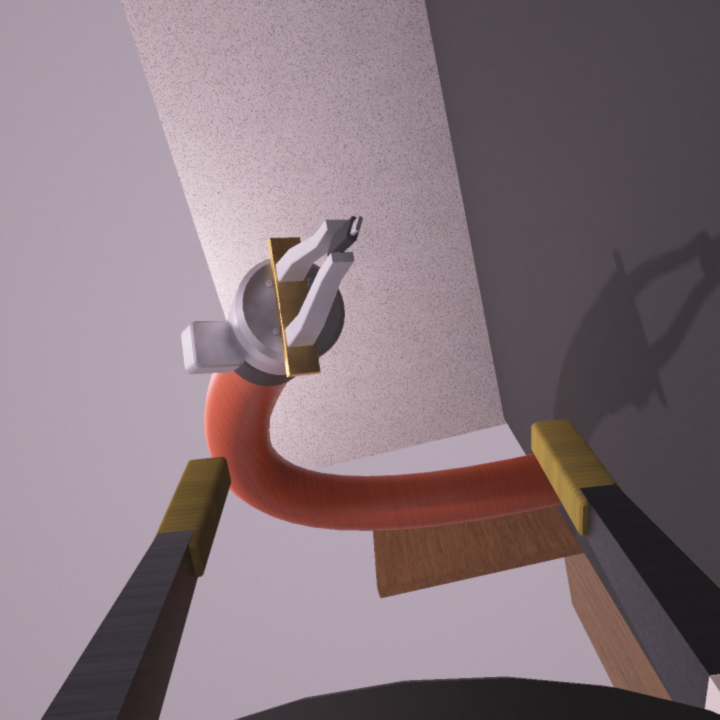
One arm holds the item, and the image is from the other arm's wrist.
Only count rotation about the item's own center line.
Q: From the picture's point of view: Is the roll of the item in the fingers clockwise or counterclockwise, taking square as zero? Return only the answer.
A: clockwise

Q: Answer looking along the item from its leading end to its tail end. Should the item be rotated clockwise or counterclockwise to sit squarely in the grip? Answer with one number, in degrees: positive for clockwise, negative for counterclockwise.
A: -24.2

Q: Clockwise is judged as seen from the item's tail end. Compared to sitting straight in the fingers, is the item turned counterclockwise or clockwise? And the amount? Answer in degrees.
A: 24.2 deg counterclockwise
